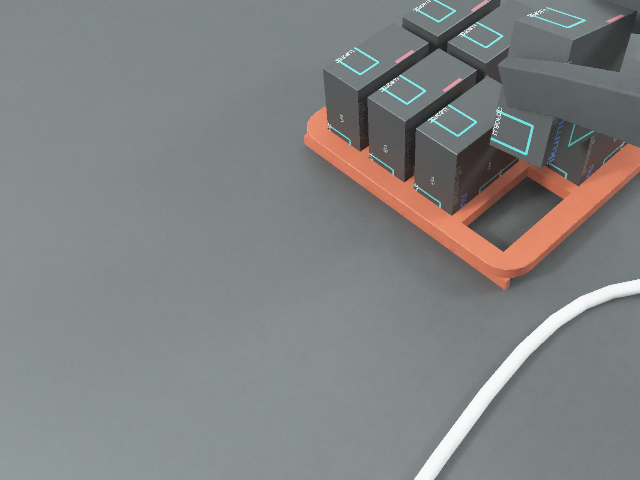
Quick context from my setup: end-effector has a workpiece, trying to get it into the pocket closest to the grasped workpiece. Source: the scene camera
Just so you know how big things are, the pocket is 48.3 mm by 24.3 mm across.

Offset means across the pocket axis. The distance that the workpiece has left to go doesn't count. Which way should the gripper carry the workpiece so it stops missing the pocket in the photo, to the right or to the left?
It should carry it to the left.
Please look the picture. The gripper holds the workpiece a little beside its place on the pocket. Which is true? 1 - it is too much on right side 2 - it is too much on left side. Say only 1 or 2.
1
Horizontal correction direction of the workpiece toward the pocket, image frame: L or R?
L
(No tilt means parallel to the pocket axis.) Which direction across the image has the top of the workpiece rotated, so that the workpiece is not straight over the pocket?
Right
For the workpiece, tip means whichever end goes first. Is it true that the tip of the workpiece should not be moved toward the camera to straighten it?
Yes
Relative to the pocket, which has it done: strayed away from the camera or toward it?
toward
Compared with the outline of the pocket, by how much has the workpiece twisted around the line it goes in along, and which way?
Anticlockwise, 3°.
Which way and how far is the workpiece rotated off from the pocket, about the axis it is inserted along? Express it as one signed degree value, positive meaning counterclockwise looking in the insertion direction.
+3°
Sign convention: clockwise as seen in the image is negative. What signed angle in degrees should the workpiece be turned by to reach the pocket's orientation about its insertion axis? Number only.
-3
